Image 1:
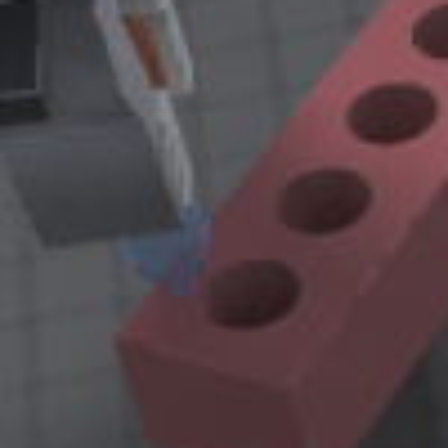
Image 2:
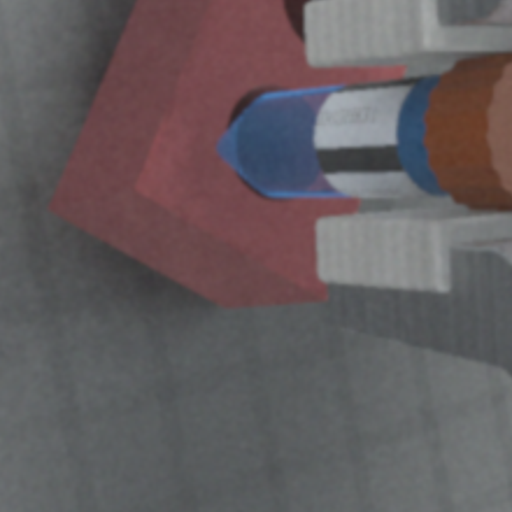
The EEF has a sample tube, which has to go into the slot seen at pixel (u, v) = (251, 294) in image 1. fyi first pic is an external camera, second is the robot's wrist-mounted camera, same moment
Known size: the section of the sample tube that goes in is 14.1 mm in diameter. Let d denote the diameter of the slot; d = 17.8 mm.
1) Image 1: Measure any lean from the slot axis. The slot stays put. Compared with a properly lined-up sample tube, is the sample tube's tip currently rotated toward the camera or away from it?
The tip is rotated 6° away from the camera.
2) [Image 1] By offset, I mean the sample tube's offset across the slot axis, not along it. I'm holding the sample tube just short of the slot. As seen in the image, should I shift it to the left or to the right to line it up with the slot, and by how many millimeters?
To the right, 11.0 mm
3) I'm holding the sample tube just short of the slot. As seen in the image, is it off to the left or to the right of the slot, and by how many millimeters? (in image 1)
To the left, 11.0 mm
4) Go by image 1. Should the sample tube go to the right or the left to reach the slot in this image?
The right
